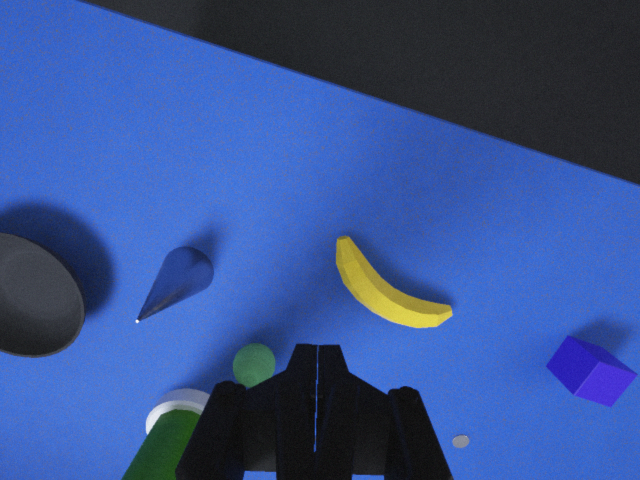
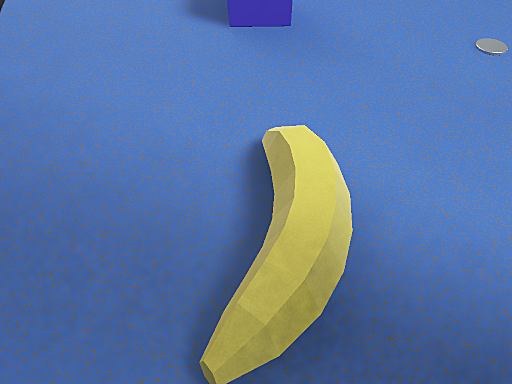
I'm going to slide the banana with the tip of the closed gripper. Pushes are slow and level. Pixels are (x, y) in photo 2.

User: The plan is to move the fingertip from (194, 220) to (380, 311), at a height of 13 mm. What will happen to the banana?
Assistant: It slides, and turns counterclockwise by about 50° (seen from above).
